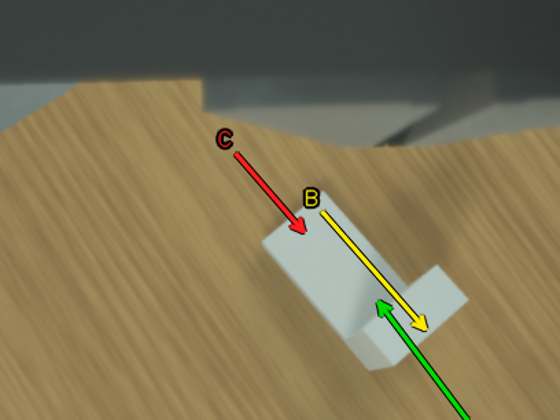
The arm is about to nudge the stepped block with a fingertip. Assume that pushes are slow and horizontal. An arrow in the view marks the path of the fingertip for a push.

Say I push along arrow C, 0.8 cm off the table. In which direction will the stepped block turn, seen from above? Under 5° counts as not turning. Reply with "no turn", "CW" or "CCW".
no turn
